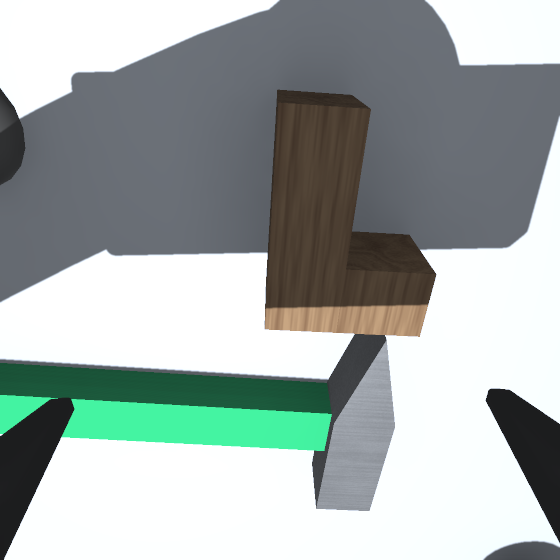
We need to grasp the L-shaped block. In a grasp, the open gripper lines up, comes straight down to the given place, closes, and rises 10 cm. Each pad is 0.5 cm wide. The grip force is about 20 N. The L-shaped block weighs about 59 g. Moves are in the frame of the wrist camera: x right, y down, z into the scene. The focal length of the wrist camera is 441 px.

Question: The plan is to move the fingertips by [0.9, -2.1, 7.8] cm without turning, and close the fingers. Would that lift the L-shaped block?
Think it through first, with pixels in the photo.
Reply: Open fingertips: [182, 301] and [421, 296]
Their height above the table: 1.0 cm
Way in: clear.
The fingers overlap it by 2.4 cm from their tips.
They meet a corner or a slope.
That's too steep for friction to hold.
Answer: No.

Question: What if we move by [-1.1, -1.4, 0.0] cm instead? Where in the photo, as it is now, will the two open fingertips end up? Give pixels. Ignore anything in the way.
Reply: [27, 343] and [441, 334]

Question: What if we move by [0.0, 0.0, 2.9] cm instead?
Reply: [117, 377] and [442, 370]

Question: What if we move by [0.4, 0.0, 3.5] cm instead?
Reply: [137, 372] and [447, 366]
